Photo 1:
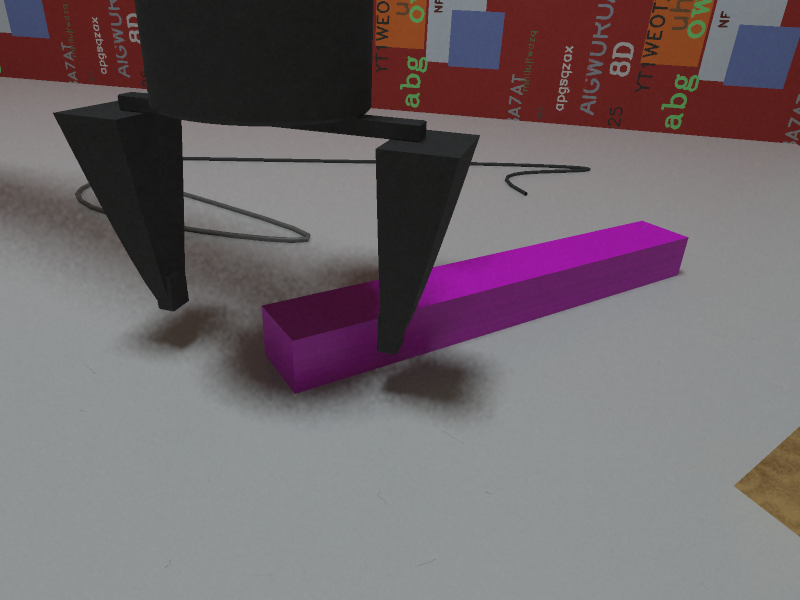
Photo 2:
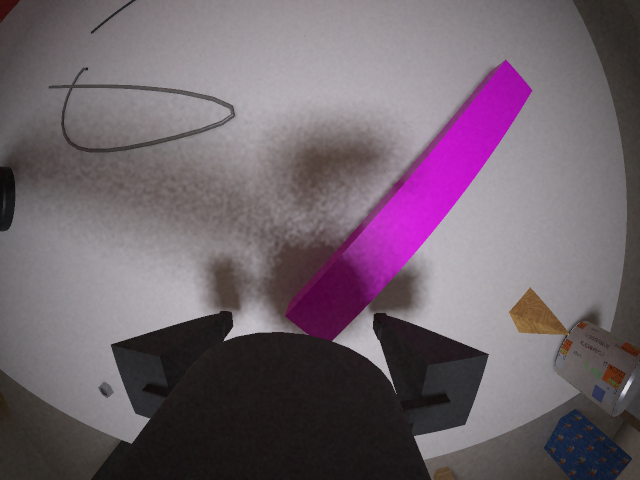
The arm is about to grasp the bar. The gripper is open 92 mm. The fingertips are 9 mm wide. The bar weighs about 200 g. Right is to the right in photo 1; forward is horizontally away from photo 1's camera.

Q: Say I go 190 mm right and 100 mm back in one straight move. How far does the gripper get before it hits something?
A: About 49 mm
